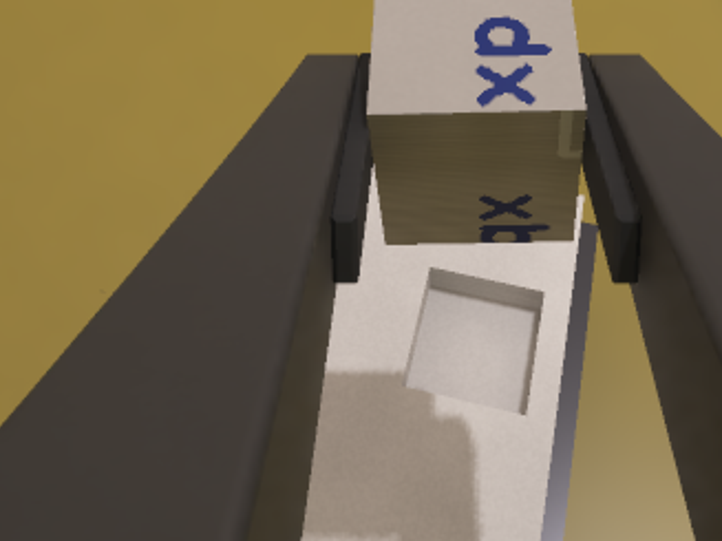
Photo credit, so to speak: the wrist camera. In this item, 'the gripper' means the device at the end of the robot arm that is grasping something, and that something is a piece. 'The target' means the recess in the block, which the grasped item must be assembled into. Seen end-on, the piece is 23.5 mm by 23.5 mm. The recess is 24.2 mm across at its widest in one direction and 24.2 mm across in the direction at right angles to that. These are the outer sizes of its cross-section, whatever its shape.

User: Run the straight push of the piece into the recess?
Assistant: Not yet. Tilt the piece's back end 2° to the right, pivoting on its bottom. Turn it 13° clockwise, as seen from its back end. Shift the piece 1.3 mm to the right and 11.3 mm away from the viewer. Then guide it straight in.
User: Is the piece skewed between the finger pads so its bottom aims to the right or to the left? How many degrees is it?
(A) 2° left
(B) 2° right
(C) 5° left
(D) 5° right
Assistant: B
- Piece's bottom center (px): (476, 161)
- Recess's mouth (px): (475, 337)
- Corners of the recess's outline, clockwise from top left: (429, 266), (544, 291), (526, 415), (401, 385)
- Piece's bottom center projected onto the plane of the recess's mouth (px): (465, 396)
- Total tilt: 3°
